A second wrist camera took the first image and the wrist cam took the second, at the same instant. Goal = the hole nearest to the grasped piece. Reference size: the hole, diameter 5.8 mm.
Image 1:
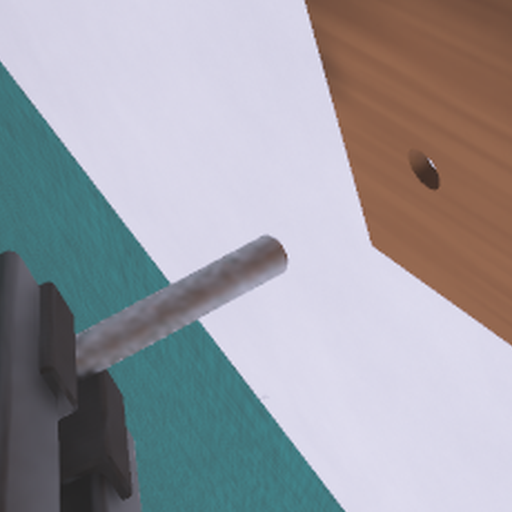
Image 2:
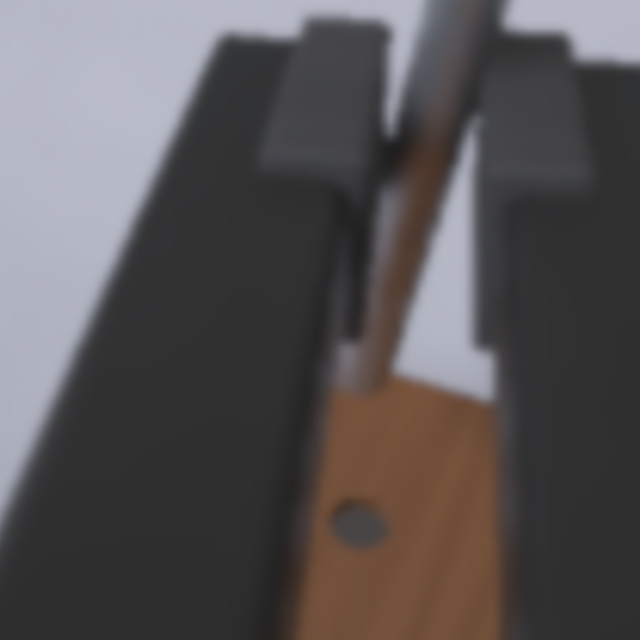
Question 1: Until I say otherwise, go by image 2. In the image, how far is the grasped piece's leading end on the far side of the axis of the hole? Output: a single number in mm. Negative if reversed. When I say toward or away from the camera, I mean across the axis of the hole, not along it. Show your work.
Image 2: tip at (359, 374), hole at (360, 523)
Image 1: tip at (278, 251), hole at (423, 169)
Let g be the gap along the axis, d the offset away from image 2's camera, and s the offset to the right in image 2
s ≈ -0.9 mm
In image 2 it looks 13.1 mm out along the axis: 0.45 g + 0.89 d + 0.01 s = 13.1
In image 1 it looks 19.5 mm out along the axis: 0.92 g + 0.36 d - 0.18 s = 19.5
Solving: g = 19.0 mm, d = 5.1 mm
Final answer: +5.1

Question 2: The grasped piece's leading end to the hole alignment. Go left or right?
right

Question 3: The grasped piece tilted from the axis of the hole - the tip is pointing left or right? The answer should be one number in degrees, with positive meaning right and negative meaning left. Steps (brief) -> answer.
Tip at (359, 374)
30 mm back along its center line: (421, 162)
If it were straight, that would be at (374, 146)
The difference has a component of 48.0 px right
At about 14.27 px/mm, that's 48.0 / 14.27 = 3.4 mm
Its back end leans asin(3.4 / 30) = 7° that way, so its tip points left
Final answer: -7

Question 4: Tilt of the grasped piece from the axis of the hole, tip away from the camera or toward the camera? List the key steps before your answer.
Tip at (359, 374)
30 mm back along its center line: (421, 162)
If it were straight, that would be at (374, 146)
The difference has a component of 10.3 px toward the camera
At about 10.36 px/mm, that's 10.3 / 10.36 = 1.0 mm
Its back end leans asin(1.0 / 30) = 2° that way, so its tip points away from the camera
Final answer: away
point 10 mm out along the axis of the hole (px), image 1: (356, 213)
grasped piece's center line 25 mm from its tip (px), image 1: (104, 344)
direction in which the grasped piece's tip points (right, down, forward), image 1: [0.87, -0.46, 0.16]
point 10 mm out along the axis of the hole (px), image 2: (363, 474)
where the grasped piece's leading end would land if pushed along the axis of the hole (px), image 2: (354, 477)
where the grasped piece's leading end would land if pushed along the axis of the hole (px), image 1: (403, 169)

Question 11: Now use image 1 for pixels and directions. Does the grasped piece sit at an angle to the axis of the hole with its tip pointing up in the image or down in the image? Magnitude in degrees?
down, 5°

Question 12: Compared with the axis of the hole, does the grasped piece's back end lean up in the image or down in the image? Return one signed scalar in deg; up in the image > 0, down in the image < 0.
+5
